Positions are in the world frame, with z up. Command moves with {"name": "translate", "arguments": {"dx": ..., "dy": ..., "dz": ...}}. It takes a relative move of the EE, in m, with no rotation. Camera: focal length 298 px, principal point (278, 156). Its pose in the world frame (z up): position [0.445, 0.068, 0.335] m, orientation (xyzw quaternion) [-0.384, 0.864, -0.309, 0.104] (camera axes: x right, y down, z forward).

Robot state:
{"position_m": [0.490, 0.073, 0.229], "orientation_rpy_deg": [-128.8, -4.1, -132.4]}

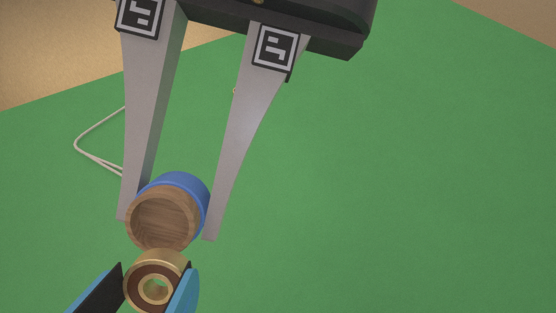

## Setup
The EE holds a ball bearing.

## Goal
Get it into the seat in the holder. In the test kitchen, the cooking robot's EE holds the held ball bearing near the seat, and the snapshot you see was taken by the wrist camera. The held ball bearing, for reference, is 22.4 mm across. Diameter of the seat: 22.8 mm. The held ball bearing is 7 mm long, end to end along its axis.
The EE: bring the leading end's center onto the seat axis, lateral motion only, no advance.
{"name": "translate", "arguments": {"dx": 0.010, "dy": -0.001, "dz": 0.010}}

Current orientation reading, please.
[-128.8, -4.1, -132.4]
